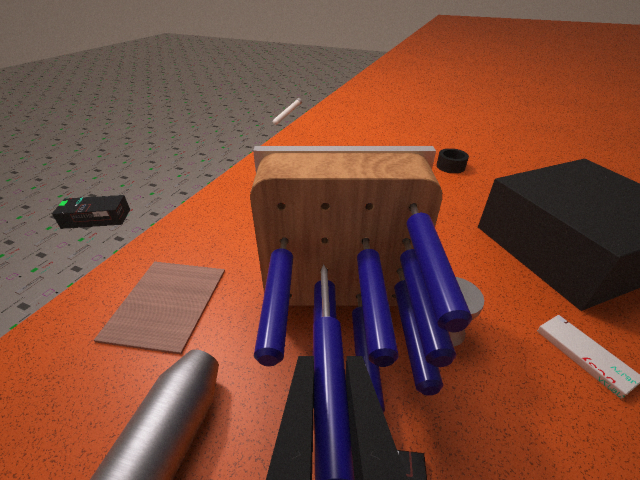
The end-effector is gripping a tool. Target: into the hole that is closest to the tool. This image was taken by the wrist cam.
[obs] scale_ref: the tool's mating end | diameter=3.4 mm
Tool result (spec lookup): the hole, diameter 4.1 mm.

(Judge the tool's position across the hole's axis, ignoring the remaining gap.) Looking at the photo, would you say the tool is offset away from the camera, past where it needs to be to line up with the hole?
Yes
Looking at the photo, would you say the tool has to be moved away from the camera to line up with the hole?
No
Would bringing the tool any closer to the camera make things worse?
No
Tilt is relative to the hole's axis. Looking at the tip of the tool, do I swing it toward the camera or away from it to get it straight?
Toward
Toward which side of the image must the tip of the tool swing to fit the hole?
Right
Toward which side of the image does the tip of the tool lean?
Left
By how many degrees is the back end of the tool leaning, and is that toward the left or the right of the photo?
2°, toward the right.
